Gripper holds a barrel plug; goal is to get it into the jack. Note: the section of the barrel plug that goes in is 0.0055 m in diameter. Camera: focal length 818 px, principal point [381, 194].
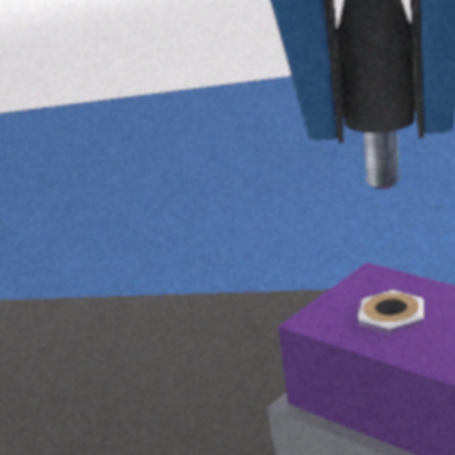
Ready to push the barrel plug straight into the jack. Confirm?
Yes. It's lined up and straight, so push it straight in.
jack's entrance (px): [391, 307]
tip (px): [383, 185]
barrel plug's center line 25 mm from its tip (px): [374, 35]
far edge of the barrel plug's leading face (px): [383, 180]
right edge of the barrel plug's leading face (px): [395, 184]
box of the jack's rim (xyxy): [374, 298, 407, 315]
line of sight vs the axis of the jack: 59°
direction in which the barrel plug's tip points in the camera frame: [0.06, 0.92, 0.39]
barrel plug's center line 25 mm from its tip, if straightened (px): [374, 35]
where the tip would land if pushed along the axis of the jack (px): [391, 307]
